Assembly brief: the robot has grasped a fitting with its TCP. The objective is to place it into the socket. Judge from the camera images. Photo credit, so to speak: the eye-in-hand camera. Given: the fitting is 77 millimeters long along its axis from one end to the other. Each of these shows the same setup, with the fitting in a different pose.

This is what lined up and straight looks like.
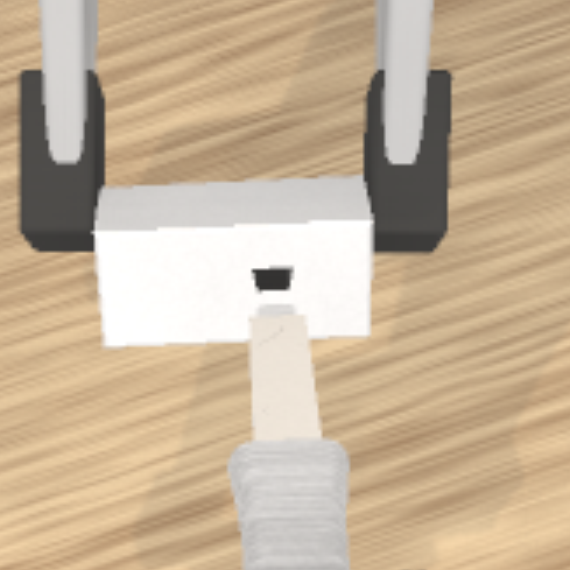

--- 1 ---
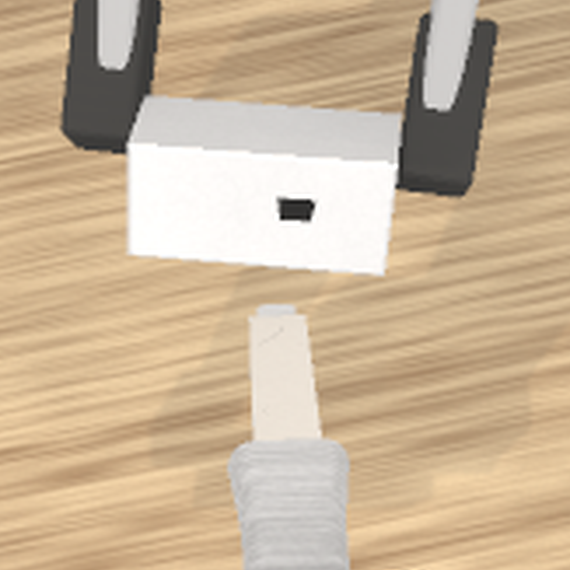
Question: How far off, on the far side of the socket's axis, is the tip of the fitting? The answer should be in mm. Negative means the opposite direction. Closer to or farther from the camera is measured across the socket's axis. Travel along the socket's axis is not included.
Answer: 2.9
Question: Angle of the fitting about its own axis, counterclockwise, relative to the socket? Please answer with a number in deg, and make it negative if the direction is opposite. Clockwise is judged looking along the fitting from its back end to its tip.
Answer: 4.6
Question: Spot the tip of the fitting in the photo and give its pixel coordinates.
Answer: (275, 309)

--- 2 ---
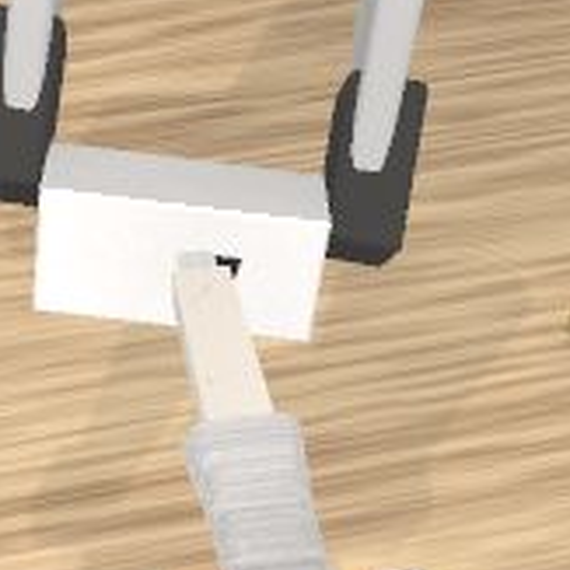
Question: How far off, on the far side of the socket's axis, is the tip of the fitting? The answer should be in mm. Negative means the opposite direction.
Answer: -2.6
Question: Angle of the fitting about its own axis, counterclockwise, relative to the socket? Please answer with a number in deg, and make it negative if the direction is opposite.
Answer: 9.8
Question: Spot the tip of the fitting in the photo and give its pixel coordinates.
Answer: (193, 256)

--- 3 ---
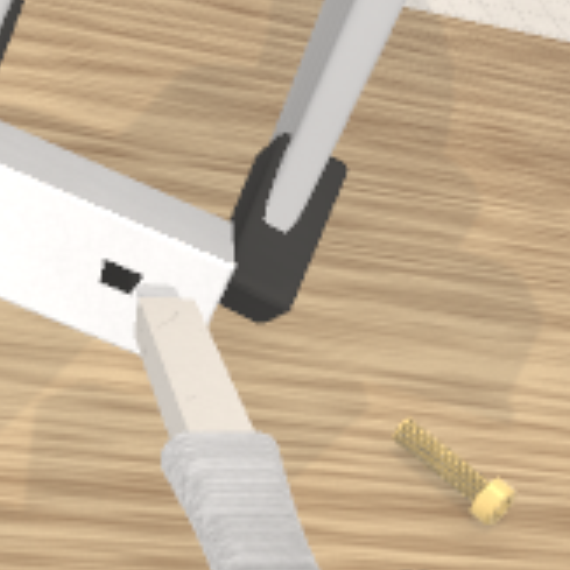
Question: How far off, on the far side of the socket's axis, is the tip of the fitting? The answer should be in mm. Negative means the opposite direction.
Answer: -0.6
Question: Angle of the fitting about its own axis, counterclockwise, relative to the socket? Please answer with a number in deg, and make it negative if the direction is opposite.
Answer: 17.1
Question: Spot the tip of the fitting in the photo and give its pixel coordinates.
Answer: (152, 289)

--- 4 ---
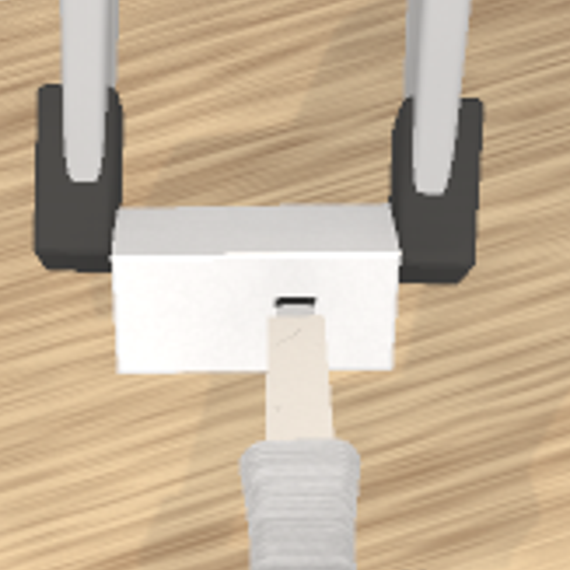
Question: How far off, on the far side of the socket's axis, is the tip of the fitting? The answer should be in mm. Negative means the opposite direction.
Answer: -0.3
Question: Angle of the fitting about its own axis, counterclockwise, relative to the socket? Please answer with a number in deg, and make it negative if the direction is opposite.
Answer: 1.6
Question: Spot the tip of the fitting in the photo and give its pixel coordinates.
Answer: (295, 309)

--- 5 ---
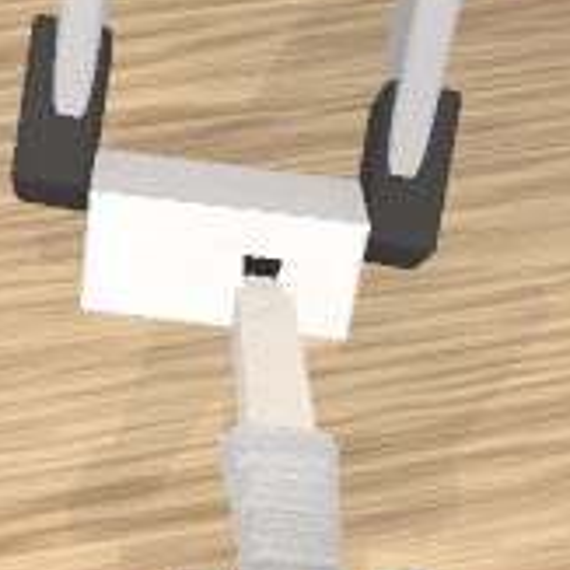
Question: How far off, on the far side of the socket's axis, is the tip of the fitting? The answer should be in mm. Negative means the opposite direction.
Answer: -2.1
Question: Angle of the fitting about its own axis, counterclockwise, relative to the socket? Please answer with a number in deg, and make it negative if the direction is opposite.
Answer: -0.4
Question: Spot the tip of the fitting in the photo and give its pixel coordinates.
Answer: (259, 281)

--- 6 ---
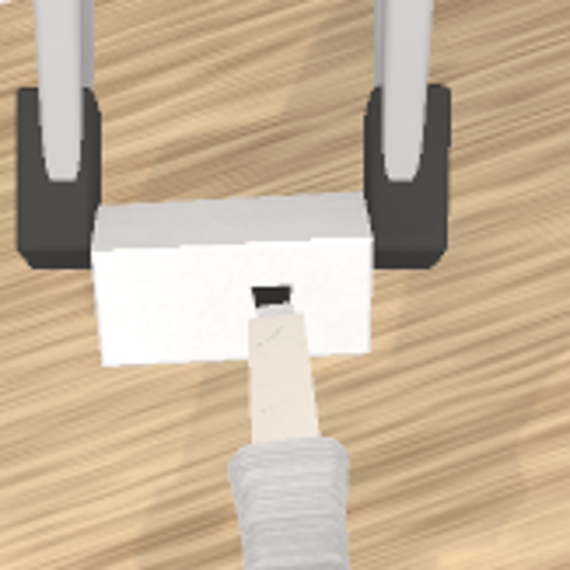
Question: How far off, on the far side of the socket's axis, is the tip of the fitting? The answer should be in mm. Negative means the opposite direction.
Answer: -1.0
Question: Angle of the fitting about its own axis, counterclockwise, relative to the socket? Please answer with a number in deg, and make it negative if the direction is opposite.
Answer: 4.2
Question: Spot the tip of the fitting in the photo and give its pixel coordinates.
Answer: (275, 309)

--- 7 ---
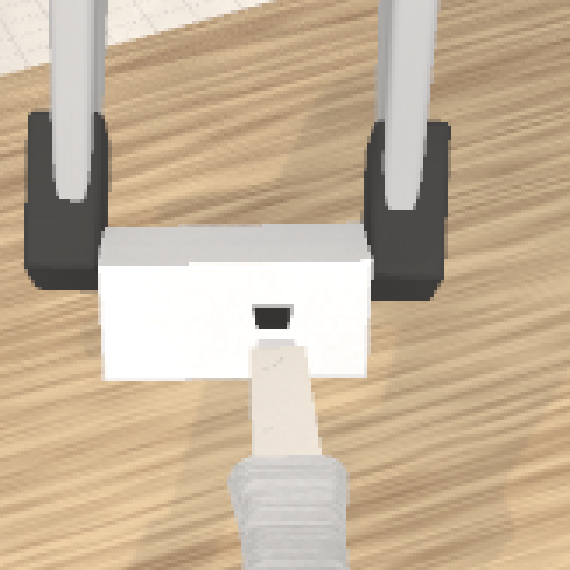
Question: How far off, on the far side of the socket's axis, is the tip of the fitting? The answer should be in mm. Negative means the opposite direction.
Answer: 0.1
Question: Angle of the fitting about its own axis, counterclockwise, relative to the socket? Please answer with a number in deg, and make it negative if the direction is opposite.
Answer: 0.0
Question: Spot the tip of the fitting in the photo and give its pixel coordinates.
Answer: (275, 343)
